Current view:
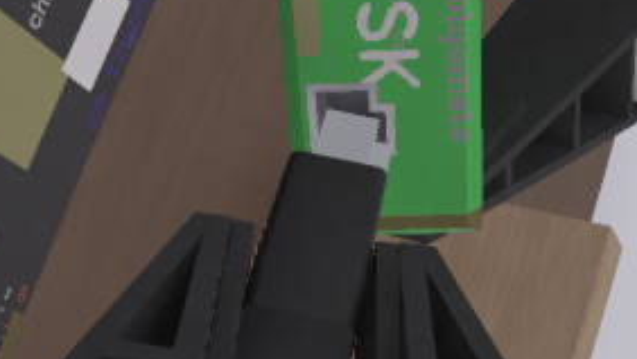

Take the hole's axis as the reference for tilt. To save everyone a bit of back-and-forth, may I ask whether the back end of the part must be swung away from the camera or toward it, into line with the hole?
Toward
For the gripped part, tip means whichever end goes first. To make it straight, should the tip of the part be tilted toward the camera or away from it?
The tip should be tilted 2° away from the camera.
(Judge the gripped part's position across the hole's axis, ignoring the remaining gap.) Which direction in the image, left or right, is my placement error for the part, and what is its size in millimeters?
Right, 1 mm
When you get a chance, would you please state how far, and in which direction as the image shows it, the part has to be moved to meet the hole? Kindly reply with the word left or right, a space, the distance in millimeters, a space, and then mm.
left 1 mm
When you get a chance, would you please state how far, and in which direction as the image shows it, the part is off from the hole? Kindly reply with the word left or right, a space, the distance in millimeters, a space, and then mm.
right 1 mm
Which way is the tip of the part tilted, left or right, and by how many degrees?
Right, 4 degrees
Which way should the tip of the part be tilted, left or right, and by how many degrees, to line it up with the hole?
Left, 4 degrees
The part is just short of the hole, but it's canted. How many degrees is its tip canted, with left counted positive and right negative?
-4°
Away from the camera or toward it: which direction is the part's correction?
Away from the camera.
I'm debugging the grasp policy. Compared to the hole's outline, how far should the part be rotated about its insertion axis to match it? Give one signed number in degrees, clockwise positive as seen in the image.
-12°
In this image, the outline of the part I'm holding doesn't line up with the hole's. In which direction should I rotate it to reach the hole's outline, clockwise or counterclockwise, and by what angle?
Counterclockwise, 12°.
